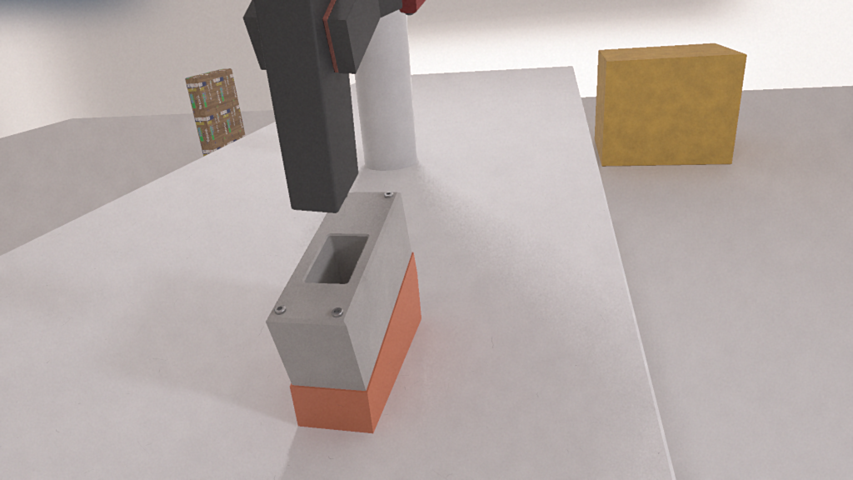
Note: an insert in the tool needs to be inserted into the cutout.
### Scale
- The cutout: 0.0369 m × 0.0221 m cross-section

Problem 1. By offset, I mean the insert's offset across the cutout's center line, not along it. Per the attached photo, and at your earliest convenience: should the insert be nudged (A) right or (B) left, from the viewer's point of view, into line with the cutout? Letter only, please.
B
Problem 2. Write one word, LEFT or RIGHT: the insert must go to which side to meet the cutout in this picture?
LEFT
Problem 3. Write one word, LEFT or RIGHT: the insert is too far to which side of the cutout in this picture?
RIGHT
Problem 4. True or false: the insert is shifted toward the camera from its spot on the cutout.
False
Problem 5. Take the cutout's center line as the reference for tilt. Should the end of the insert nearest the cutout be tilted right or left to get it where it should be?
right
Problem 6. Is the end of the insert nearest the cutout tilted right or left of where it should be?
left
